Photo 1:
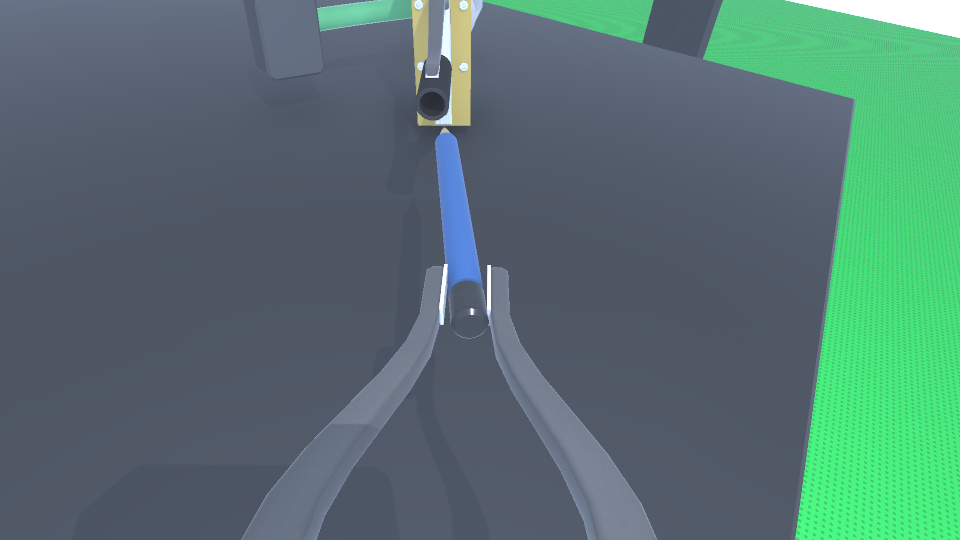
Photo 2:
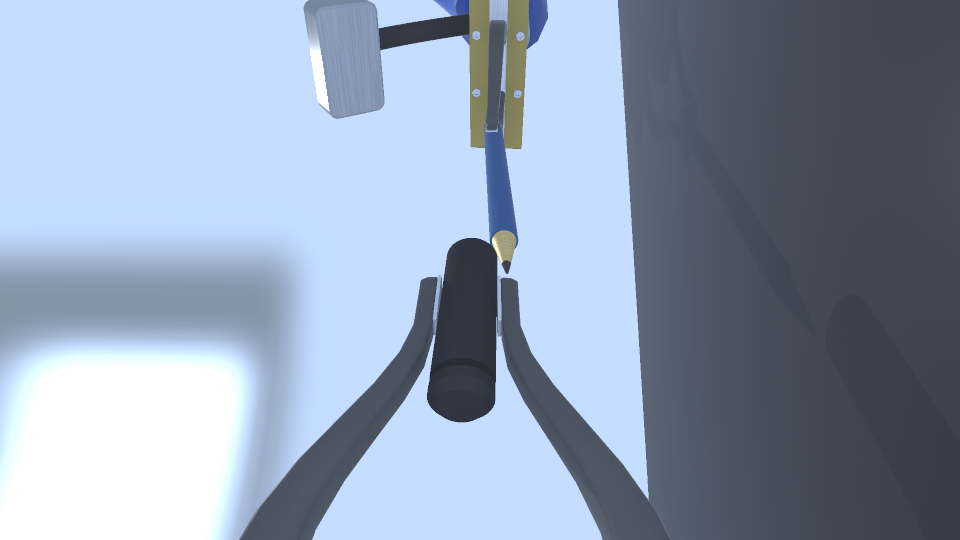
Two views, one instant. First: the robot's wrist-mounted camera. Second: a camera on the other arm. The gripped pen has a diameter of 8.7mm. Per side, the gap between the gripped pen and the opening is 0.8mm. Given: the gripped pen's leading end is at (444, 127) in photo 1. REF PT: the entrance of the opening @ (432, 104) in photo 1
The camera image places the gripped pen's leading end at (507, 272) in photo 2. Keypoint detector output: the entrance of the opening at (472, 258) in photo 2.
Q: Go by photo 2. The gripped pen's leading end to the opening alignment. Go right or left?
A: left
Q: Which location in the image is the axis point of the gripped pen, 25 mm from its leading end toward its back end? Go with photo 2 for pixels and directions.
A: (503, 230)
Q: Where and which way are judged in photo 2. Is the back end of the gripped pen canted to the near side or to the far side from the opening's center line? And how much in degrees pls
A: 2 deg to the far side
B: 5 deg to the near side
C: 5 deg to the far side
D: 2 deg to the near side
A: C
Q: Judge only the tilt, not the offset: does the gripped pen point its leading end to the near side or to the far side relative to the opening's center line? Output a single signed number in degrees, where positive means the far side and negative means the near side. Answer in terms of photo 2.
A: -5
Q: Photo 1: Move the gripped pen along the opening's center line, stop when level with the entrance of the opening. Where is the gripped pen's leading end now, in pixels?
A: (444, 127)
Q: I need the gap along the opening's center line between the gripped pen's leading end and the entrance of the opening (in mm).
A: 0
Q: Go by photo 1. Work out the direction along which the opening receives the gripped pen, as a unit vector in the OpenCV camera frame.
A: [-0.02, -0.58, 0.81]
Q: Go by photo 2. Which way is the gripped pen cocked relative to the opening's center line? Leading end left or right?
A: right
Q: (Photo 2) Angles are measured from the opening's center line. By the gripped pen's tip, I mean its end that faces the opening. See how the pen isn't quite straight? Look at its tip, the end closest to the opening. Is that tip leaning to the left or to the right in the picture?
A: Right
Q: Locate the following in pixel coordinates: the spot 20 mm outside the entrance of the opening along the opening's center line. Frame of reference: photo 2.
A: (475, 219)
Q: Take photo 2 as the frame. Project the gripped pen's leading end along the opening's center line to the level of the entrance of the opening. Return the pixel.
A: (507, 272)
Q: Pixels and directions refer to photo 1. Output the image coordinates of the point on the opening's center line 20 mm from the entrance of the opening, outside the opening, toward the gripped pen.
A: (429, 123)
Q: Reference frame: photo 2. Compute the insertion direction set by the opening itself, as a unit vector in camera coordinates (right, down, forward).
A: [-0.03, 0.58, -0.81]
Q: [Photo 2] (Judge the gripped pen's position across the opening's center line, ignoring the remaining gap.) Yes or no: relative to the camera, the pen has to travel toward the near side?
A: Yes
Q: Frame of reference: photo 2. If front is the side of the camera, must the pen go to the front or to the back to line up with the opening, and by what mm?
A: To the front, 5 mm.
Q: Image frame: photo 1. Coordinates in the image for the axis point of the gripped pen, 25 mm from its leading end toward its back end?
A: (447, 150)
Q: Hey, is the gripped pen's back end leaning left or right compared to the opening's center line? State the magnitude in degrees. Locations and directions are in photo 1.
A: 4 deg right
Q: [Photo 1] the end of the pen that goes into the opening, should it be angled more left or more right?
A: right
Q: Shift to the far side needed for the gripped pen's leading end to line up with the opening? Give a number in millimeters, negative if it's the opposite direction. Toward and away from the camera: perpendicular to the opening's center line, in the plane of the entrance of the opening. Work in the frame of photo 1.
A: -9
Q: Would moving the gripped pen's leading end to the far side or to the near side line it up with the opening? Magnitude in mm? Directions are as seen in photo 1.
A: 9 mm to the near side
